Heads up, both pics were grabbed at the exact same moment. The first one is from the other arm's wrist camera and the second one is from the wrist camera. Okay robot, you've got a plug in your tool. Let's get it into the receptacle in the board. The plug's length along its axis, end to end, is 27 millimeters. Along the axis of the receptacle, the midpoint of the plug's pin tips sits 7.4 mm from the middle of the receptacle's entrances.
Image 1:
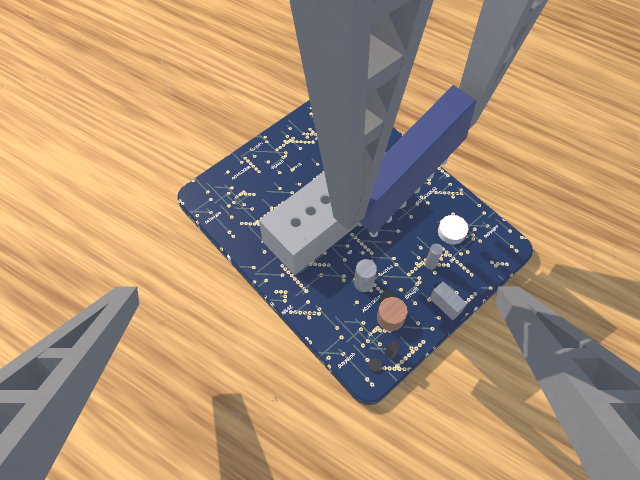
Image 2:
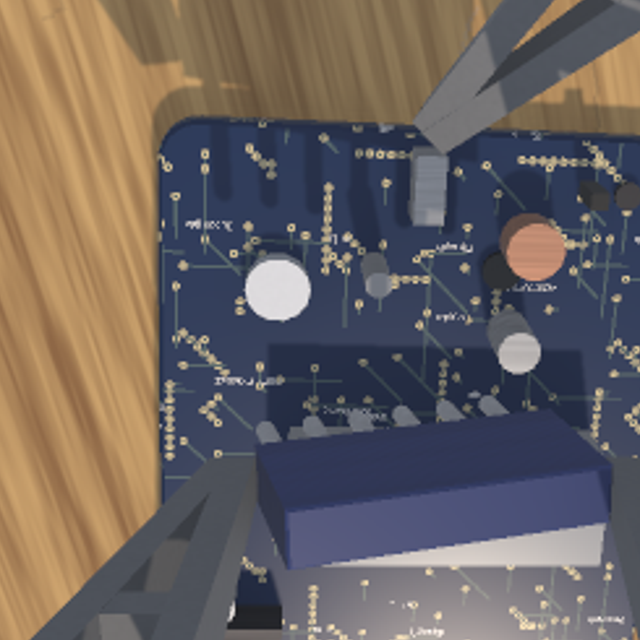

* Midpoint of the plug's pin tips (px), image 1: (408, 196)
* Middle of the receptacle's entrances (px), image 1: (333, 193)
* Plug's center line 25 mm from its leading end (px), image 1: (413, 148)
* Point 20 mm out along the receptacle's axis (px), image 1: (335, 146)
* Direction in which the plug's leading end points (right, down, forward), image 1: [0.11, 0.32, 0.94]
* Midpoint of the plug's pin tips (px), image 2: (379, 416)
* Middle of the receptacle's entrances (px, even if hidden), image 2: (449, 517)
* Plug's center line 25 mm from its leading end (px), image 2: (448, 508)
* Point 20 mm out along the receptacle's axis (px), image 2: (472, 603)
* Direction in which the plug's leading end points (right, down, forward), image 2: [-0.30, -0.31, 0.90]
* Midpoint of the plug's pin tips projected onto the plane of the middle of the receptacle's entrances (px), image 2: (374, 391)
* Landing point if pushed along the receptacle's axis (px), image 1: (404, 212)
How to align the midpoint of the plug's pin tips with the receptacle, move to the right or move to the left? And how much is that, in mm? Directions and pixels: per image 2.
Right, 5.3 mm
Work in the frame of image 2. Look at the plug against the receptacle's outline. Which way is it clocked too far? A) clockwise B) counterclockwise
B
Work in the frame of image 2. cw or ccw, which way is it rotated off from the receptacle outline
ccw
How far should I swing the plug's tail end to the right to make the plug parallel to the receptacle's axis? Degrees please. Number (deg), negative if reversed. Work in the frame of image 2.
-11
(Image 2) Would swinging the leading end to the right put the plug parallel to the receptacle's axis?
Yes
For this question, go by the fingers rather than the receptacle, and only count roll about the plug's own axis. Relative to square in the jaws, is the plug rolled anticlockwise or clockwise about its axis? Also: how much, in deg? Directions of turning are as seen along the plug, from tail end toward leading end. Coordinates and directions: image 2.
0°
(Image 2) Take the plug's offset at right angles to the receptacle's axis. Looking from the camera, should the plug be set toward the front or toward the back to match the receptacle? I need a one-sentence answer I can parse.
It should be set toward the back.
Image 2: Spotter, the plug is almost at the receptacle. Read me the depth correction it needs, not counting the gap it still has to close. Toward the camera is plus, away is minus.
-18.4 mm
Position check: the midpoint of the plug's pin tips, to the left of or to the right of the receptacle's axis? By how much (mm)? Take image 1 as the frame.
Right, 19.0 mm
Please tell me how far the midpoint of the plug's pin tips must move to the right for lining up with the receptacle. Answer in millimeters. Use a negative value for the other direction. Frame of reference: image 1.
-19.0
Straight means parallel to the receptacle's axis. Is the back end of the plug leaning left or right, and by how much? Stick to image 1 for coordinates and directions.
Left, 5°
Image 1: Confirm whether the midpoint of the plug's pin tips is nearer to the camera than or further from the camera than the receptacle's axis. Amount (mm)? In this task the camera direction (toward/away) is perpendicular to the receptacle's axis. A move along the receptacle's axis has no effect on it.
Nearer, 2.4 mm
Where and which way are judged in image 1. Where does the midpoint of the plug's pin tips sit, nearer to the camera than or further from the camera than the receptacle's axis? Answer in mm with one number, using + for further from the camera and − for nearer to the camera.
-2.4
